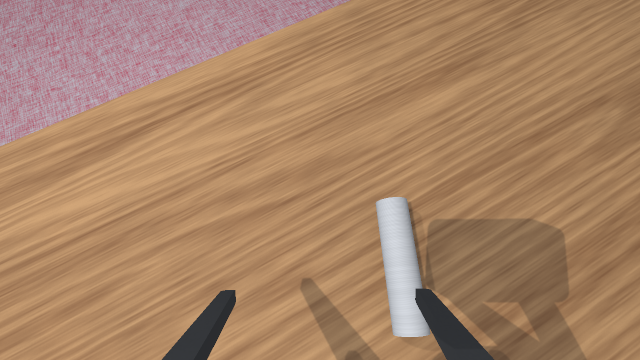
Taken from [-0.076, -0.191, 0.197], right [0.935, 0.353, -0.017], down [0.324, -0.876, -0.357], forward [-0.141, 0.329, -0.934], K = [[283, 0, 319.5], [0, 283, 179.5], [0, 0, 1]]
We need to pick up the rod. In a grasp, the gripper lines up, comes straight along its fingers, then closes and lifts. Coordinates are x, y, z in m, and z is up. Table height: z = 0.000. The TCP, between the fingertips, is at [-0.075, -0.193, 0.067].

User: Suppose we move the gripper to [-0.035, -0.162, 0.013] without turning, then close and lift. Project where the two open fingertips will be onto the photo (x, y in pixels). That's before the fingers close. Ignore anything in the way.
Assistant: [341, 267] and [465, 266]

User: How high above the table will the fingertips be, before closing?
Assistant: 0.013 m

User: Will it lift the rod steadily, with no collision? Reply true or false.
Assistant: true

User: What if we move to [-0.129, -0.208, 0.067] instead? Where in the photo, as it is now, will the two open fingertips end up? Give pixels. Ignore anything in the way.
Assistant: [109, 283] and [284, 282]

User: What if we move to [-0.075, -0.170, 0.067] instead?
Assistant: [258, 243] and [427, 242]

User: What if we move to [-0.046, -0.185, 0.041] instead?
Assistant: [309, 300] and [460, 299]

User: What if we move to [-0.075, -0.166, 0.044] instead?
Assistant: [272, 242] and [415, 241]

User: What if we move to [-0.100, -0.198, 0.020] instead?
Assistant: [218, 285] and [347, 284]

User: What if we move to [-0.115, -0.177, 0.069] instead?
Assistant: [173, 226] and [340, 224]
